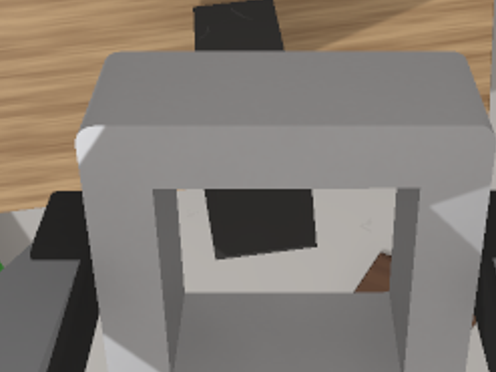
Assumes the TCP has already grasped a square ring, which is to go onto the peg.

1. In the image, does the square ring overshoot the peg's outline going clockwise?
Yes.
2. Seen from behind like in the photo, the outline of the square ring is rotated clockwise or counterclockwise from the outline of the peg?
clockwise
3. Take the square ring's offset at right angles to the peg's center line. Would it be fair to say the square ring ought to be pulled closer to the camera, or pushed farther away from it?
pushed
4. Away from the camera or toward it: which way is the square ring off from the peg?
toward
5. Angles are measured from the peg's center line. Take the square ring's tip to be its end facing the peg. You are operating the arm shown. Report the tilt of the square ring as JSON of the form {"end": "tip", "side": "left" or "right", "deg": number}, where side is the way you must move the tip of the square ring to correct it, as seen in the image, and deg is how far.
{"end": "tip", "side": "left", "deg": 5}
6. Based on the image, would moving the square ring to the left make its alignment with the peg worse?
No
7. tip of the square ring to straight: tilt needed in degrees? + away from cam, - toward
-2°
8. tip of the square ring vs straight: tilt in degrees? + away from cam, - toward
+2°
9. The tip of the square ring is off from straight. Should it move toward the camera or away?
toward
